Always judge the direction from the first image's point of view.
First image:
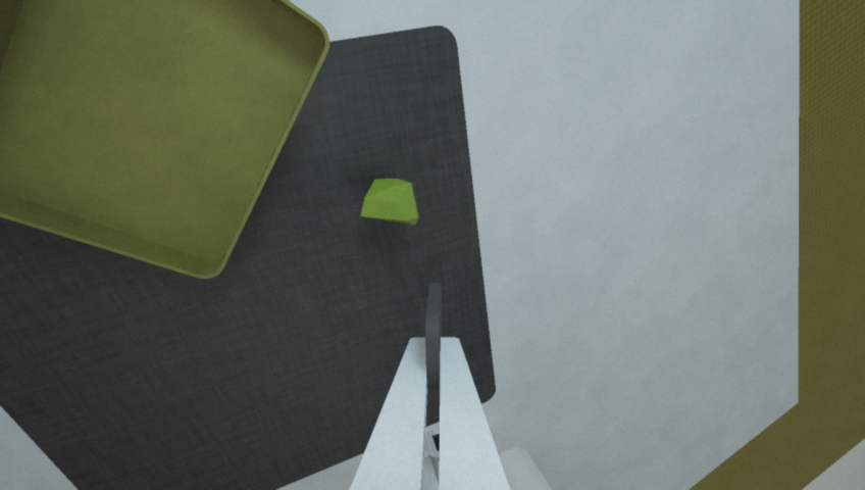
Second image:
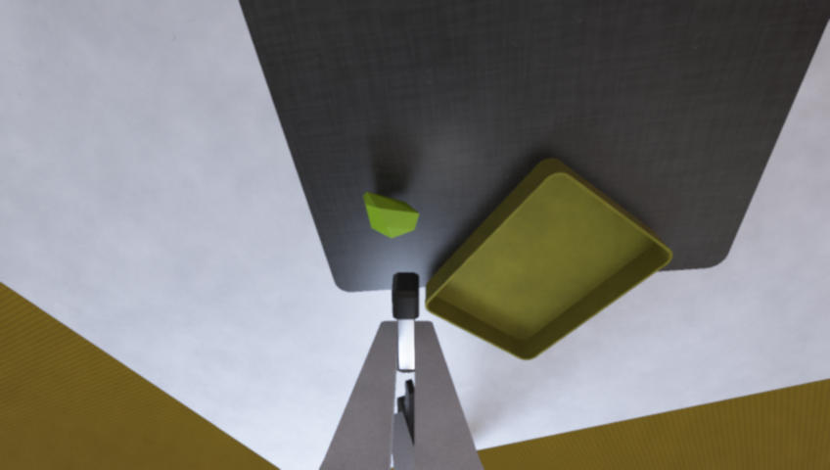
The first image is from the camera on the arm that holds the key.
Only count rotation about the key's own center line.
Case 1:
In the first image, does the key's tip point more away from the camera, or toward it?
away
